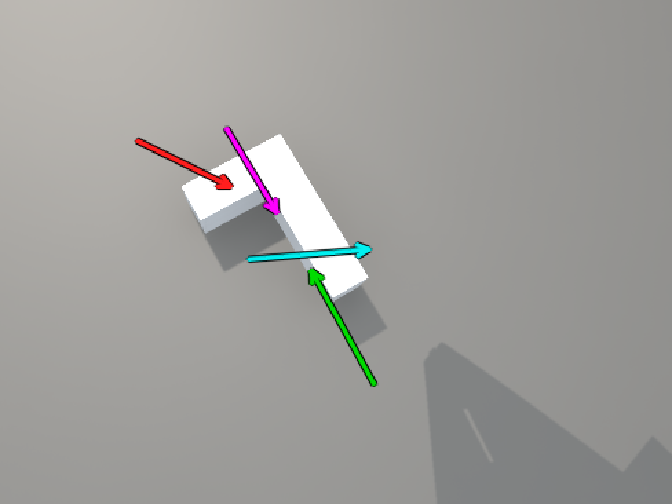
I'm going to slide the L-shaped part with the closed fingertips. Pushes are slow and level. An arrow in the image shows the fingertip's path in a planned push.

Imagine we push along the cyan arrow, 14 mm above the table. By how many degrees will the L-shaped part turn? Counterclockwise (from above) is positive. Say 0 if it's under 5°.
34
